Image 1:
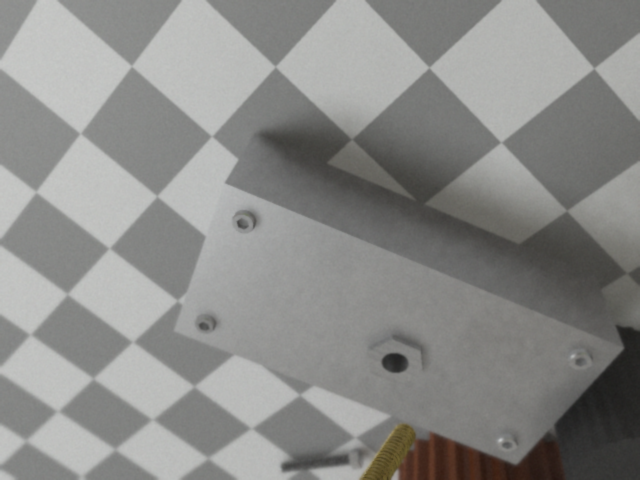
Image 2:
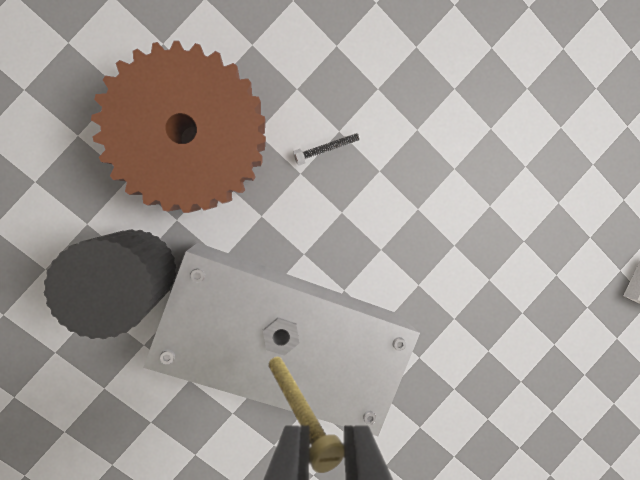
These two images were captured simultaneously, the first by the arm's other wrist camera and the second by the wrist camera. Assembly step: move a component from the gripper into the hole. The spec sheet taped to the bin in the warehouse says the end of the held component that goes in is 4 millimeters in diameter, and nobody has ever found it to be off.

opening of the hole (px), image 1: (395, 363)
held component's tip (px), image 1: (405, 433)
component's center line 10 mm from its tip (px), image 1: (385, 464)
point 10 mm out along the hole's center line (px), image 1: (392, 401)
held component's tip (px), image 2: (275, 362)
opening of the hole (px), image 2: (281, 337)
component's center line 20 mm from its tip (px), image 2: (306, 418)
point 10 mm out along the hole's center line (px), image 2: (283, 349)
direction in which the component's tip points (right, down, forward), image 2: [-0.44, -0.37, 0.82]
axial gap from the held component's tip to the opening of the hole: 17.5 mm
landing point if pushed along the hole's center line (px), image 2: (273, 339)
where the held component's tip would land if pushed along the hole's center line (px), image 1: (408, 362)

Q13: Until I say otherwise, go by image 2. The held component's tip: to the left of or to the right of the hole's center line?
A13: left

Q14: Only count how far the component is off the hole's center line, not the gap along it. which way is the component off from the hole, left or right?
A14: left

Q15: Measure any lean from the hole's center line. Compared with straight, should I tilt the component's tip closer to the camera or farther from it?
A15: Farther from the camera.

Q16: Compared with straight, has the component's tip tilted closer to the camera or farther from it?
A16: Closer to the camera.

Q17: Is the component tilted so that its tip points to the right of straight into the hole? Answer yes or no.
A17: no

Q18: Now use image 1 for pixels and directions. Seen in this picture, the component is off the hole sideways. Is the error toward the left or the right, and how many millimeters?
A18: Toward the right, 2.5 mm

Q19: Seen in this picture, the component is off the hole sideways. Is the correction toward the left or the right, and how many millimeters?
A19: Toward the left, 2.5 mm
